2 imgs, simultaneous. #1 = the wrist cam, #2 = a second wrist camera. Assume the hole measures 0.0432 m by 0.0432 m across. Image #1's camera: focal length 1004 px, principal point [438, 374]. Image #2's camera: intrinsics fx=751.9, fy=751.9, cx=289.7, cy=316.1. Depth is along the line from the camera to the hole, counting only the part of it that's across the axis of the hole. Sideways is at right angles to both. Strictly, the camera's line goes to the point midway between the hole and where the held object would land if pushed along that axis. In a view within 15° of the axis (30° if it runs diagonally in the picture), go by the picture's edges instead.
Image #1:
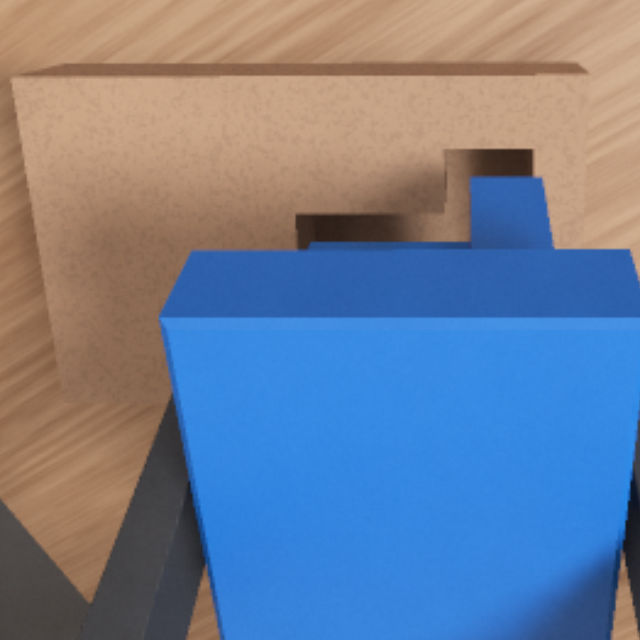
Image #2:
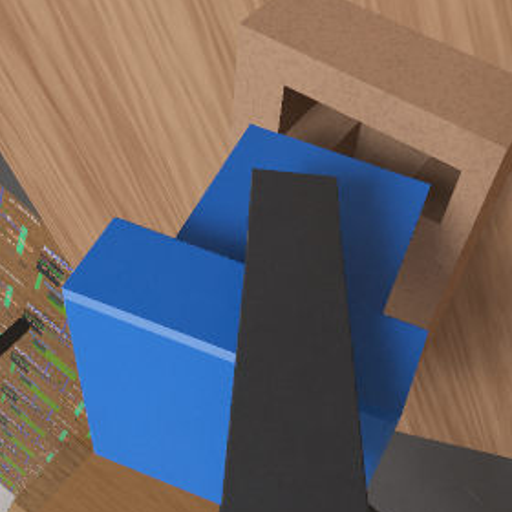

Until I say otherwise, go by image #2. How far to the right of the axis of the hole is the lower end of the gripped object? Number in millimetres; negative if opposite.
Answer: -1.6
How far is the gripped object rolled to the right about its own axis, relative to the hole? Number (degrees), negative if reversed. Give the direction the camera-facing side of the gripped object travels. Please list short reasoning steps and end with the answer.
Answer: Across its tip, its midline runs from [243, 192] to [407, 249]
Matched to the hole, that would run from [243, 192] to [407, 249]
So it's rolled about 0°
So: 0
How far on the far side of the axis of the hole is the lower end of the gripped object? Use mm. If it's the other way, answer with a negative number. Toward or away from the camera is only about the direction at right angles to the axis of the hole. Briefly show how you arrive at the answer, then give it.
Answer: Image #2: tip at [324, 220], hole at [351, 199]
Image #1: tip at [425, 281], hole at [414, 266]
Let g be the gap along the axis, d the offset away from image #2's camera, and s the offset to the right in image #2
s ≈ -1.6 mm
In image #2 it looks 7.4 mm out along the axis: 0.72 g + 0.69 d = 7.4
In image #1 it looks 2.4 mm across the axis (right is positive): -0.99 d - 0.16 s = 2.4
Solving: g = 12.4 mm, d = -2.2 mm
So: -2.2
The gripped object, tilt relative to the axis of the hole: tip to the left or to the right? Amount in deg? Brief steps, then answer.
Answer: Tip at [324, 220]
50 mm back along its center line: [237, 398]
If it were straight, that would be at [190, 375]
The difference has a component of 49.9 px to the right
At about 5.42 px/mm, that's 49.9 / 5.42 = 9.2 mm
Its rear end leans asin(9.2 / 50) = 11° that way, so its tip points to the left
So: left, 11°
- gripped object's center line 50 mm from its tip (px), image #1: [412, 461]
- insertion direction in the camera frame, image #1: [0.03, -0.38, 0.92]
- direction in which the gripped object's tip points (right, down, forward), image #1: [0.02, -0.55, 0.83]
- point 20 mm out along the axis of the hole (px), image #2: [308, 250]
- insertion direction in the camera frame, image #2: [0.52, -0.65, 0.56]
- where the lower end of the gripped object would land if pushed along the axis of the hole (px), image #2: [350, 190]
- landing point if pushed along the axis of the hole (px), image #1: [427, 262]
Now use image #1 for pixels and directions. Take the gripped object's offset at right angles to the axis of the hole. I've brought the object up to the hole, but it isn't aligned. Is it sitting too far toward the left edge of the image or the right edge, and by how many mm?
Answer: The right edge, 2.4 mm
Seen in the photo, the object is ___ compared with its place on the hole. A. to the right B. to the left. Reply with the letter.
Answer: A
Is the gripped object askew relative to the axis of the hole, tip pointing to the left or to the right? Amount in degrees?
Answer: left, 2°
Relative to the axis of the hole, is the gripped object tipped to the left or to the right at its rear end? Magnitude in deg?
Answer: right, 2°
